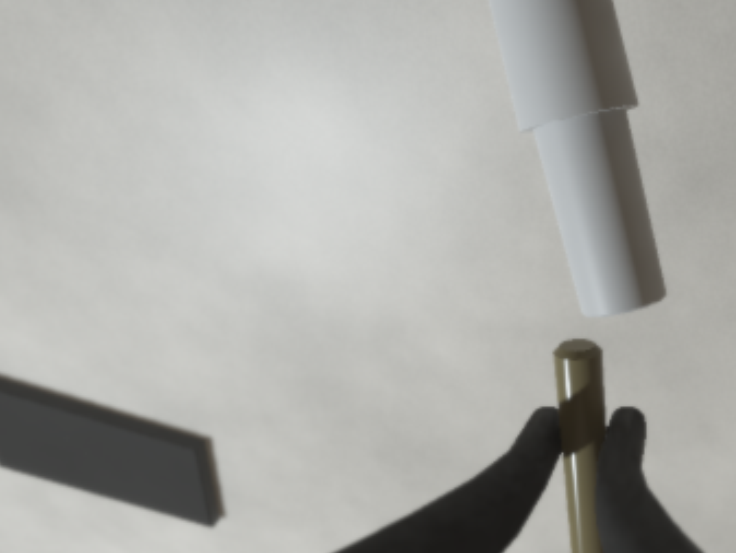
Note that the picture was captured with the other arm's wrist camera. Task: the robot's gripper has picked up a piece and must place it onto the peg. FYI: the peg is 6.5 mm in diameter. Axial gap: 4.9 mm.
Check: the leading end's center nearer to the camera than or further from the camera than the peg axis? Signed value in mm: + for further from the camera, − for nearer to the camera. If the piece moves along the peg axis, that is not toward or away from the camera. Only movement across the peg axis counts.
1

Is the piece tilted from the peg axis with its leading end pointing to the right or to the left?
right

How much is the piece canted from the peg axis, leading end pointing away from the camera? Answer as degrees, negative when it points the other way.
-7

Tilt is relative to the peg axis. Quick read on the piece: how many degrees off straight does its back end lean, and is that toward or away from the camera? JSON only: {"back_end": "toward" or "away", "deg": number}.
{"back_end": "away", "deg": 7}

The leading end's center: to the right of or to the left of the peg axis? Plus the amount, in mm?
right, 6 mm

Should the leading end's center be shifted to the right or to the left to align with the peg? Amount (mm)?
left, 6 mm

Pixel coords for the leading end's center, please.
[624, 304]

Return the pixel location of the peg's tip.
[577, 344]

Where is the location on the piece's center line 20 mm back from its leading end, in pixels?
[585, 141]

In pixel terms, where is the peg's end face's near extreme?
[577, 351]

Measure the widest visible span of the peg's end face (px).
36 px

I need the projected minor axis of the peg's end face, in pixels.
12 px

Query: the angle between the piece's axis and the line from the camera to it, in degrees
79°

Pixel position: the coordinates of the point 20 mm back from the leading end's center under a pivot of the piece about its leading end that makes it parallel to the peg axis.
[618, 138]

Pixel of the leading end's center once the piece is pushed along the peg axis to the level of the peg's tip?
[626, 340]
